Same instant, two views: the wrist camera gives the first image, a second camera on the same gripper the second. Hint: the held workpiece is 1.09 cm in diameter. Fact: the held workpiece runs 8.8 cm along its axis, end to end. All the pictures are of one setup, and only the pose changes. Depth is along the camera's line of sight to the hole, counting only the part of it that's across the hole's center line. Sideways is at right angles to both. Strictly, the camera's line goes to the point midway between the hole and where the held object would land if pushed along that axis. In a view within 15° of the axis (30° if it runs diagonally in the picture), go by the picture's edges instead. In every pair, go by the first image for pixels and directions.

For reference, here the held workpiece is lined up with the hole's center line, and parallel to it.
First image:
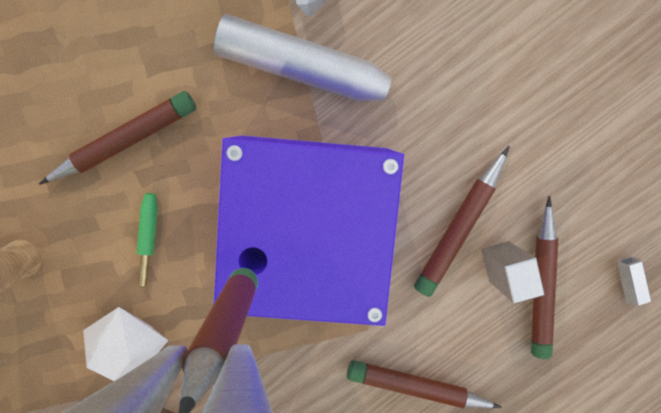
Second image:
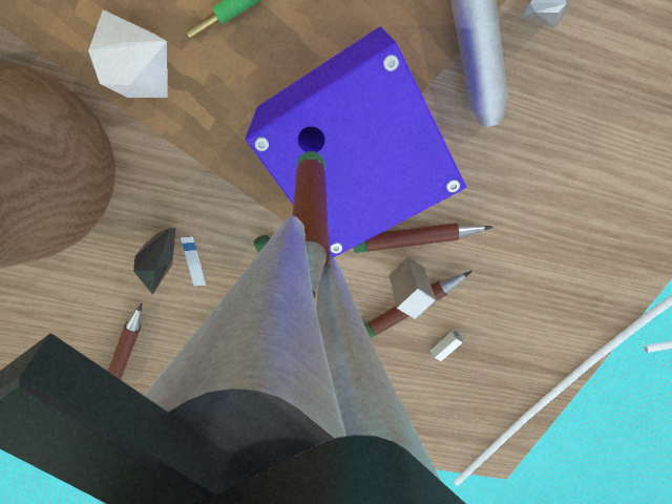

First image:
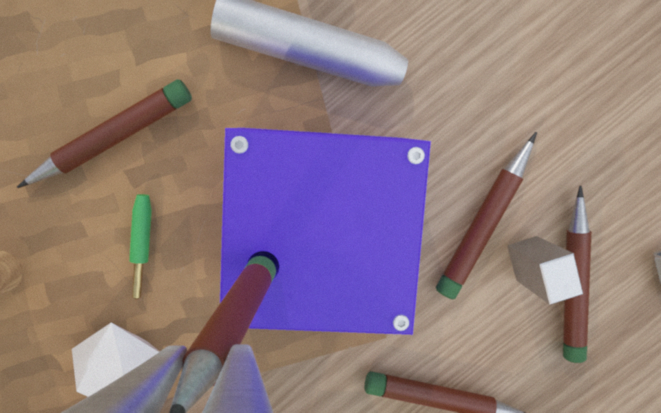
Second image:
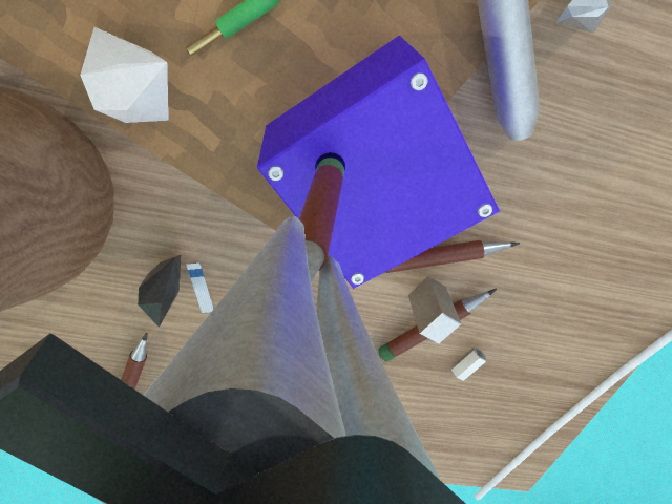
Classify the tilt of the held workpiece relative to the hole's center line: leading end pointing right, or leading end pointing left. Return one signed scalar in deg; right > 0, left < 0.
6
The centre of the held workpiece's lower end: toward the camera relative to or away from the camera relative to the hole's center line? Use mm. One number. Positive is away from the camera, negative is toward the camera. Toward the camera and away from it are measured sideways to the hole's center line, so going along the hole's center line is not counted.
-0.1
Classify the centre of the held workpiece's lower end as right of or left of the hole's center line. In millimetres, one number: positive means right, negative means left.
-0.3
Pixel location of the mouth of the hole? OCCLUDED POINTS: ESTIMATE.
(263, 266)
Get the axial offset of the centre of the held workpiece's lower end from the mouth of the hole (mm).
4.0
